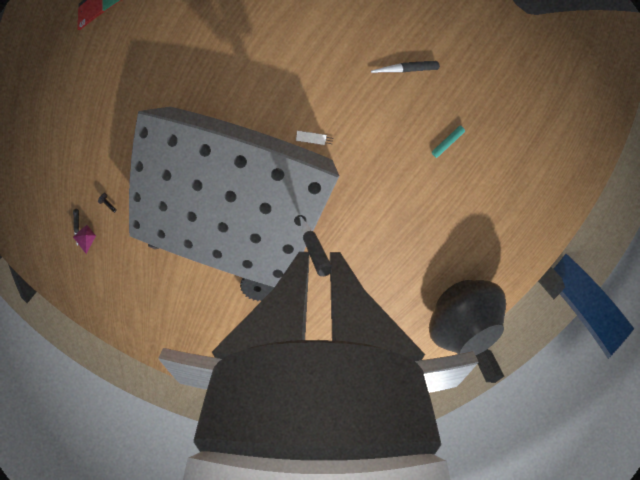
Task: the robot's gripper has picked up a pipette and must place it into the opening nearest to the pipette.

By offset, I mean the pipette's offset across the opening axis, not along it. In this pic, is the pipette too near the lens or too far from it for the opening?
Too near
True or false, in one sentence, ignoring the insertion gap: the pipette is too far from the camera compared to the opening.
False, it is not too far from the camera.
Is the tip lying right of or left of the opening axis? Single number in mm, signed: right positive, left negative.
0.2
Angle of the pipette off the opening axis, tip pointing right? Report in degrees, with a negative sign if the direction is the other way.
-12.5
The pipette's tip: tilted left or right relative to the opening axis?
left
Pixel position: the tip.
[300, 217]
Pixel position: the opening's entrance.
[300, 220]
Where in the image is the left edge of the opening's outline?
[294, 220]
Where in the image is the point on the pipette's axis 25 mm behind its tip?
[308, 234]
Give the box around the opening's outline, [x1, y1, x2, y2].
[294, 214, 306, 226]
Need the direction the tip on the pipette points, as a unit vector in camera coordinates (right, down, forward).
[-0.26, -0.51, 0.82]
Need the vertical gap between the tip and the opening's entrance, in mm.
1.7
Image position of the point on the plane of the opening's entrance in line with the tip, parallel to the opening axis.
[300, 216]
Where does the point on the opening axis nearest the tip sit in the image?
[300, 221]
